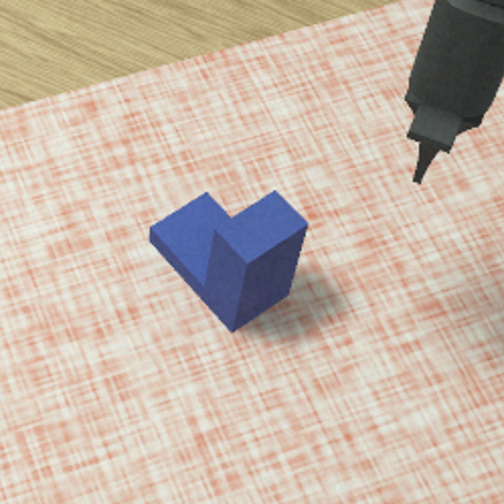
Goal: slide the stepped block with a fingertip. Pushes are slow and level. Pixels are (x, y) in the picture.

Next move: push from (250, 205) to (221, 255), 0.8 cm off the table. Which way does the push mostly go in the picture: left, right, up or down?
down

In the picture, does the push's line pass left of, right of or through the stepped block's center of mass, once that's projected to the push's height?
Left of it

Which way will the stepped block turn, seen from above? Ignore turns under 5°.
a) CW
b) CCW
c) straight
b
